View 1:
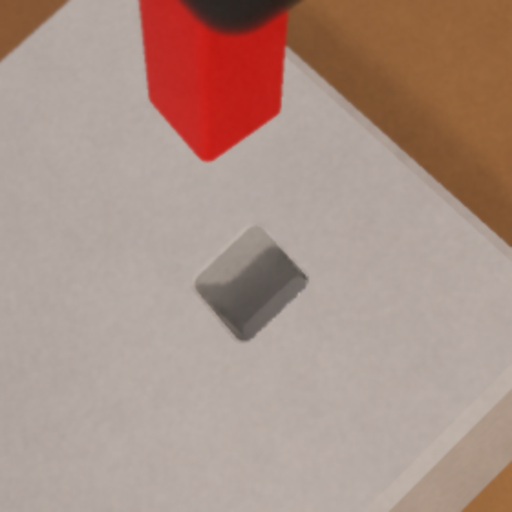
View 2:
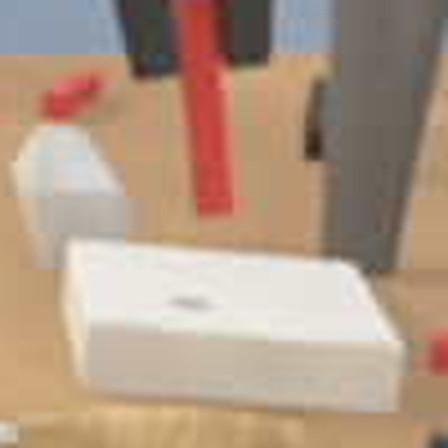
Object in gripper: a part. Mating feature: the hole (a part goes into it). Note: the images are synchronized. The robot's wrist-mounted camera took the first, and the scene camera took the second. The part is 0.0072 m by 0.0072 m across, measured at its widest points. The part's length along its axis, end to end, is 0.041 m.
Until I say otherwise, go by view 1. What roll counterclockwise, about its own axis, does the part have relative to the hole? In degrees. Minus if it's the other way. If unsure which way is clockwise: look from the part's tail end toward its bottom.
0
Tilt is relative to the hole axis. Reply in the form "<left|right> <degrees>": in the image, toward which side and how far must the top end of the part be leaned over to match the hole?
left 20
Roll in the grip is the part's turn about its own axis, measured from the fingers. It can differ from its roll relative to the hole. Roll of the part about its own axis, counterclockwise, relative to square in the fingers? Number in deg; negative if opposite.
0
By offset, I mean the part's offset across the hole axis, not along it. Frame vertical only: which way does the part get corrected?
Toward the bottom
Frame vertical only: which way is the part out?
Toward the top
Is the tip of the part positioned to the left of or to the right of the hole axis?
right
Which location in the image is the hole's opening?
(248, 281)
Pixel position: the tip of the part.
(214, 104)
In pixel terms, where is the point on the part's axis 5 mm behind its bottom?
(214, 68)
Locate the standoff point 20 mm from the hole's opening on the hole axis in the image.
(153, 179)
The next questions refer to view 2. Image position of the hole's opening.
(192, 303)
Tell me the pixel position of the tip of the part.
(213, 208)
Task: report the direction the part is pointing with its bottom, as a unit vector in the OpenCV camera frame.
[0.08, 0.78, 0.62]
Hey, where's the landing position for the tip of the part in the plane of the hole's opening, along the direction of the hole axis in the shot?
(201, 313)
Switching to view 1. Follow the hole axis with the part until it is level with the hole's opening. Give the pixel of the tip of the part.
(299, 215)
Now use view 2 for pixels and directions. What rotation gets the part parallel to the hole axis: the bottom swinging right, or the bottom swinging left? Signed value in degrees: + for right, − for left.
-11
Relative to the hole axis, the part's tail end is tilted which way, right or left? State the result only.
left
